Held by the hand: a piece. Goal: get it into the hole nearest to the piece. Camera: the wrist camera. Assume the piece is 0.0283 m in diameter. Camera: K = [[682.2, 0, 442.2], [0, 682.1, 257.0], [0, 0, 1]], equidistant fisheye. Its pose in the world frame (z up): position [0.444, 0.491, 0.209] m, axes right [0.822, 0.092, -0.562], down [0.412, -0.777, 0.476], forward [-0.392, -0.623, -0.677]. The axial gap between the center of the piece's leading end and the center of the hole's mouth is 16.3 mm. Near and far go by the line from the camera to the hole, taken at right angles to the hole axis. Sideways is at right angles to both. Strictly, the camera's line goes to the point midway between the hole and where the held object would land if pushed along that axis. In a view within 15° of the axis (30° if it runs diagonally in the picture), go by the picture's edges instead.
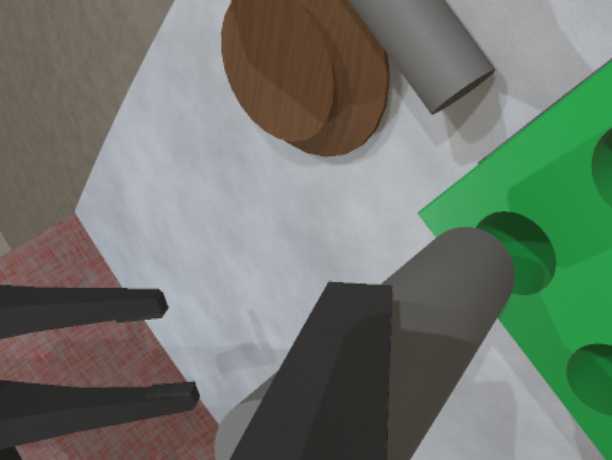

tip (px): (468, 273)
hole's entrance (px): (513, 254)
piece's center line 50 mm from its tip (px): (413, 337)
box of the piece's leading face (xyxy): [422, 226, 515, 318]
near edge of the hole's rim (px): (540, 227)
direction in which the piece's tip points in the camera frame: [0.29, -0.27, 0.92]
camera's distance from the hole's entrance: 21.1 cm
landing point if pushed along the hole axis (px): (493, 249)
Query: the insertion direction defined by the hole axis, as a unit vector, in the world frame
[-0.05, -0.07, -1.00]
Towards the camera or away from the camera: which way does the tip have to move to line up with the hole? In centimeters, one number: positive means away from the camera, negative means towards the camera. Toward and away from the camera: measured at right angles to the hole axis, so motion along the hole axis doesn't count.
-0.4
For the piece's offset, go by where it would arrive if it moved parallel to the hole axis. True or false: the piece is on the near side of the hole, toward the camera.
False
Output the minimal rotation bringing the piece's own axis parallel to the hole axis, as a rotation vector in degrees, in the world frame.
[16, -11, 0]
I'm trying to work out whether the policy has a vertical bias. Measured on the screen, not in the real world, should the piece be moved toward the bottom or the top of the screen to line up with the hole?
Bottom
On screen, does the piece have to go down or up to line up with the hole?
Down
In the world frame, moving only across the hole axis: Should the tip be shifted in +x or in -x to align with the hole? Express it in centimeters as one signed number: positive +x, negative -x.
0.7
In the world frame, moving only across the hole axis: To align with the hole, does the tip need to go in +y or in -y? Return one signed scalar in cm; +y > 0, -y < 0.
0.1
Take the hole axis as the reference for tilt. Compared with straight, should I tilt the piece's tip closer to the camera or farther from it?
Closer to the camera.
